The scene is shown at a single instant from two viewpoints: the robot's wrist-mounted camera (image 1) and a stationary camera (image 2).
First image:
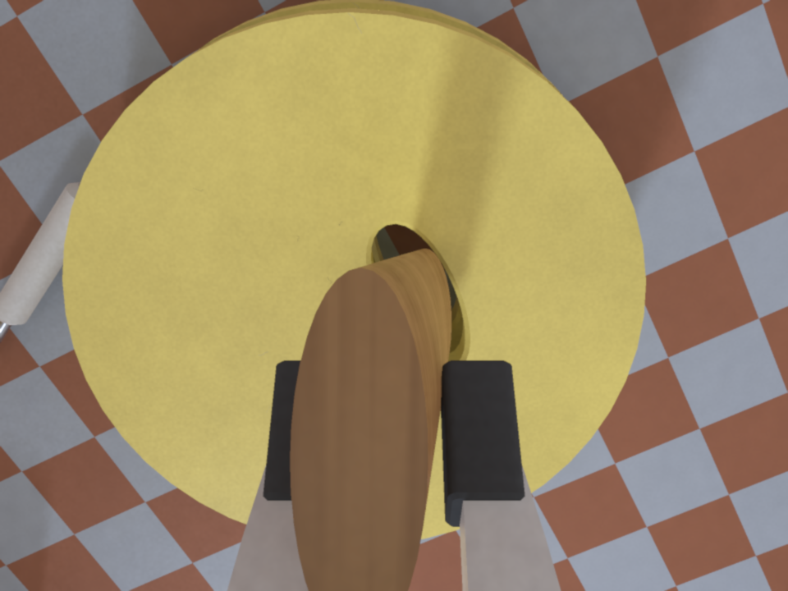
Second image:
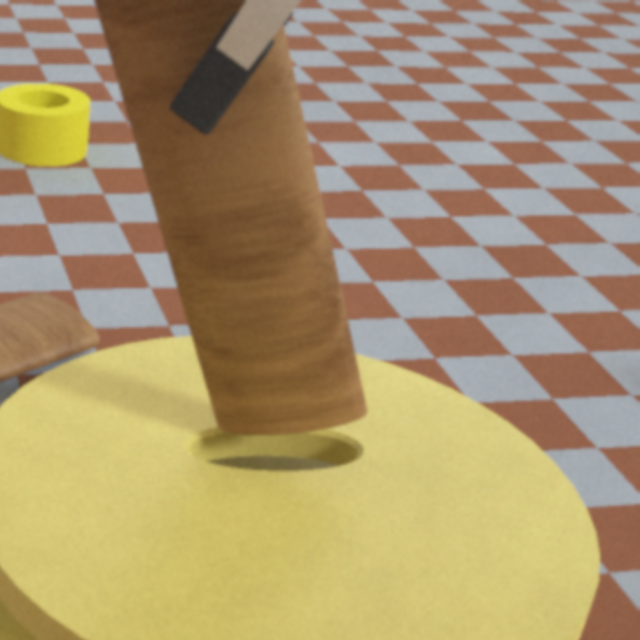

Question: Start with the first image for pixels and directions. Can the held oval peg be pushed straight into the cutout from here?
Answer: Not yet. Swing the held oval peg's rear end 3° to the right and 20° further from the camera, pivoting on its tip. Roll it 22° anticlockwise, as seen from its rear end. Move the held oval peg 2 mm nearer to the camera. Then slide it straight in.
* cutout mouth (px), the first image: (419, 301)
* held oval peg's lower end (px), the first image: (423, 325)
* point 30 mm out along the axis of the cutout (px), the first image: (423, 370)
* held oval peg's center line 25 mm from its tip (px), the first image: (416, 340)
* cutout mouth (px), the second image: (274, 446)
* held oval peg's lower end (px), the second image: (291, 418)
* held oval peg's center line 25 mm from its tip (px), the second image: (264, 313)
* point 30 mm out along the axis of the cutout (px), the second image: (296, 318)
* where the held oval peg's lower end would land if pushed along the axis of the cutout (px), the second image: (286, 447)
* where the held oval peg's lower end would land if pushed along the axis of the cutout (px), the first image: (422, 311)
